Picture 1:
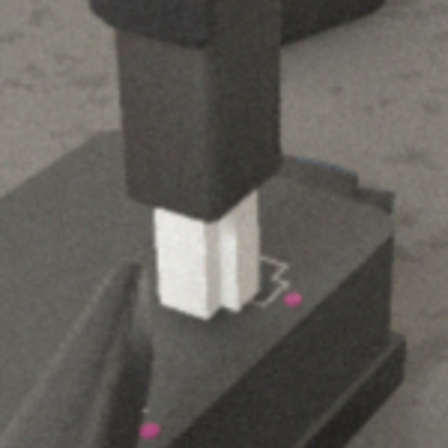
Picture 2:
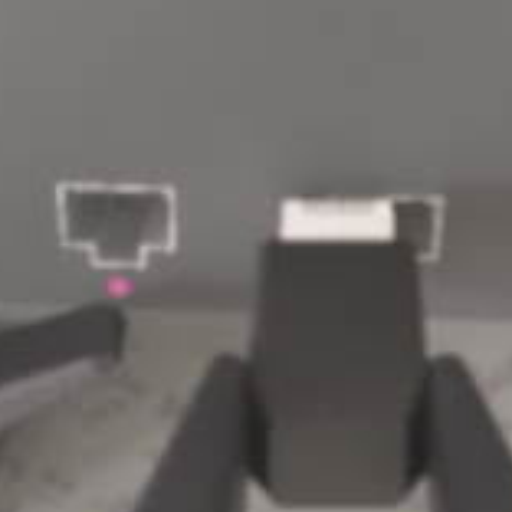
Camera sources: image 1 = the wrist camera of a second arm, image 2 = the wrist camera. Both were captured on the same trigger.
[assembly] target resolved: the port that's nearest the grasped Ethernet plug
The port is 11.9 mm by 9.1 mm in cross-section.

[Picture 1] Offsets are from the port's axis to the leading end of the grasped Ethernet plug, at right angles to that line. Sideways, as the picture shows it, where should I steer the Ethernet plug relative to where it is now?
Further right
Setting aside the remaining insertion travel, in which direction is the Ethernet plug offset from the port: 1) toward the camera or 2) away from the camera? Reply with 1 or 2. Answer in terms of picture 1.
1
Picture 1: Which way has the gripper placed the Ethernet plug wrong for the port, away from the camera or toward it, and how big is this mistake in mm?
Toward the camera, 4 mm.
